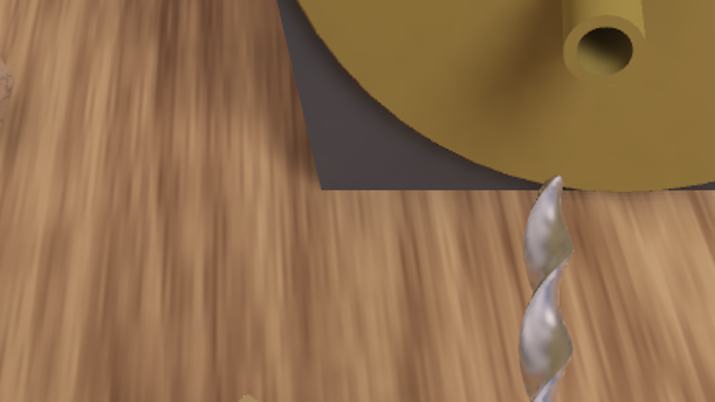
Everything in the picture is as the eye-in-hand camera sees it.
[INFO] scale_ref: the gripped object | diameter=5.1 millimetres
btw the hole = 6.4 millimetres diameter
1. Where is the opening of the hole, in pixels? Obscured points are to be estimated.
[604, 51]
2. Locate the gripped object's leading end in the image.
[550, 192]
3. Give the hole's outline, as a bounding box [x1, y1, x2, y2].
[576, 27, 633, 75]
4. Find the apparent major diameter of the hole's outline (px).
57 px
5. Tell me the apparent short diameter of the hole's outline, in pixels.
48 px
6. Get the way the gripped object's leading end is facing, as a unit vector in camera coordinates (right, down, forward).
[0.03, -0.81, 0.58]
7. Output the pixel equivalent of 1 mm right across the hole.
9.0
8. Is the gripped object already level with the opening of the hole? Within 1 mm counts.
No
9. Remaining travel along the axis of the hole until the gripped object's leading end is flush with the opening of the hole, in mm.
18.8 mm
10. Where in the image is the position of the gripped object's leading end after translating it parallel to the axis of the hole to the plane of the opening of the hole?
[548, 79]
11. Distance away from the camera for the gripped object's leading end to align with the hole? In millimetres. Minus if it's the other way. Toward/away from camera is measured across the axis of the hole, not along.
-3.3
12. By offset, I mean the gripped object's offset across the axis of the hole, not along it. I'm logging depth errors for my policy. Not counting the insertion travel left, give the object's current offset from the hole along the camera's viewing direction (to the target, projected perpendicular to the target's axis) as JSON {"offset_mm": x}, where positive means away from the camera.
{"offset_mm": 3.3}
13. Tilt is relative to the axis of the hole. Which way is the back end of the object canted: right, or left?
It's canted left.
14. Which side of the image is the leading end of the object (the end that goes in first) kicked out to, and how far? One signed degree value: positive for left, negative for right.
-1.6°
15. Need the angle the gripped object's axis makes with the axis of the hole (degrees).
1.6°
